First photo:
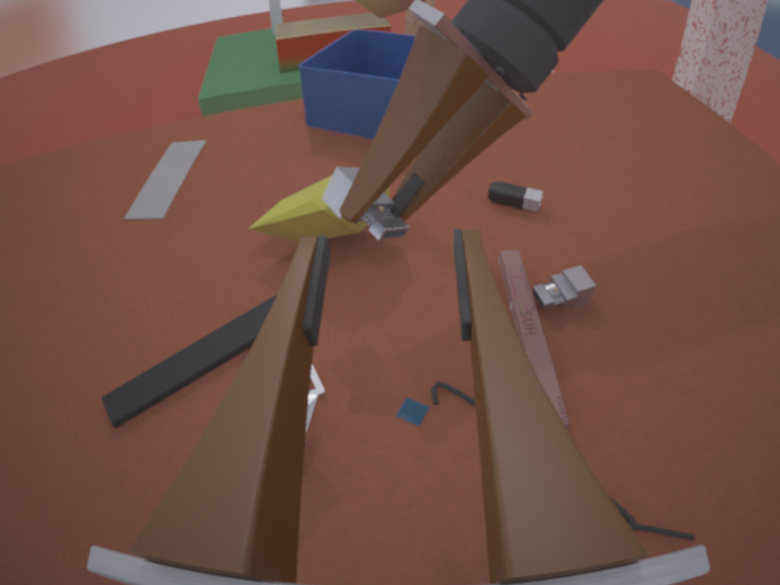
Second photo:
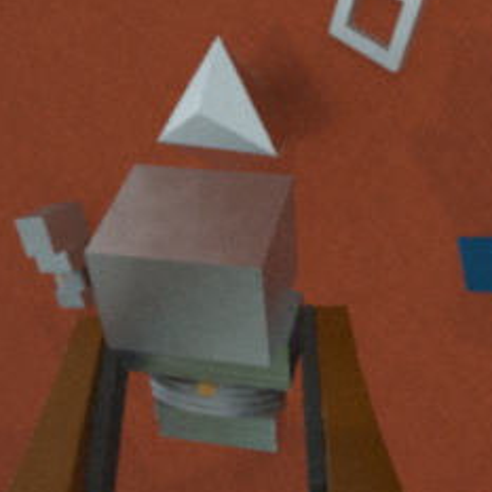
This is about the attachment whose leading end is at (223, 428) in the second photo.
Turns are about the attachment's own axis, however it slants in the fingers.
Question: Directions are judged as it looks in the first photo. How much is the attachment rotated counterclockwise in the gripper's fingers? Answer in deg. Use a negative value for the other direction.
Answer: 13
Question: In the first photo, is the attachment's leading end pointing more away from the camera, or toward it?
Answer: toward
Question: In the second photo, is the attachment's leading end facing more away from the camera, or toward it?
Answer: away
